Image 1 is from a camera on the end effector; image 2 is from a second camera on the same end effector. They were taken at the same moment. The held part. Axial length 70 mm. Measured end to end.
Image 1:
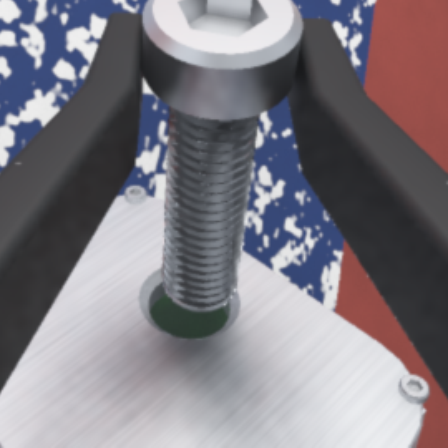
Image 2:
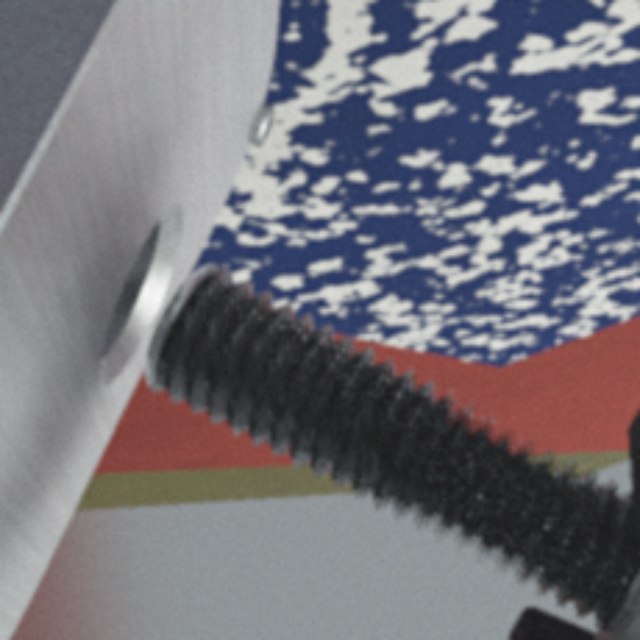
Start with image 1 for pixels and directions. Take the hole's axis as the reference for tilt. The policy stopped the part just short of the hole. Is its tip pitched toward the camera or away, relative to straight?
Its tip is pitched away from the camera.

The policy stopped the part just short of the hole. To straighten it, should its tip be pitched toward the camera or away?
Its tip should be pitched toward the camera.

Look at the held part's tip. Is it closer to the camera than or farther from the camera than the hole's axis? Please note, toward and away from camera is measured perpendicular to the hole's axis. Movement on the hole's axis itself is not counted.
Farther

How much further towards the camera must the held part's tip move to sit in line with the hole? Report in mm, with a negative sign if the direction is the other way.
1.0

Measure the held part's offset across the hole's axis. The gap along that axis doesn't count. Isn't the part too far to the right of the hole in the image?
Yes

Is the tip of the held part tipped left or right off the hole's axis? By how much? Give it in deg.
Left, 1 degree

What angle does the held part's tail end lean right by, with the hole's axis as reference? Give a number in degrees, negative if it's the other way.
1
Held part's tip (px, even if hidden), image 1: (199, 280)
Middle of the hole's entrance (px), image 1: (189, 299)
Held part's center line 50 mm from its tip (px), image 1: (214, 105)
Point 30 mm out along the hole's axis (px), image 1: (195, 188)
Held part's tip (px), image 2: (180, 324)
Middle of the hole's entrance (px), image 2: (143, 295)
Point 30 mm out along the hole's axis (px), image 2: (395, 408)
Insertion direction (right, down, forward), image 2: [-0.91, -0.40, -0.14]
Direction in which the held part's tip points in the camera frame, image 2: [-0.88, -0.47, -0.02]
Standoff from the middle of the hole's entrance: 4.6 mm
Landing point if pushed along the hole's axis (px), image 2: (141, 307)
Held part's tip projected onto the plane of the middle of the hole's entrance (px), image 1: (198, 296)
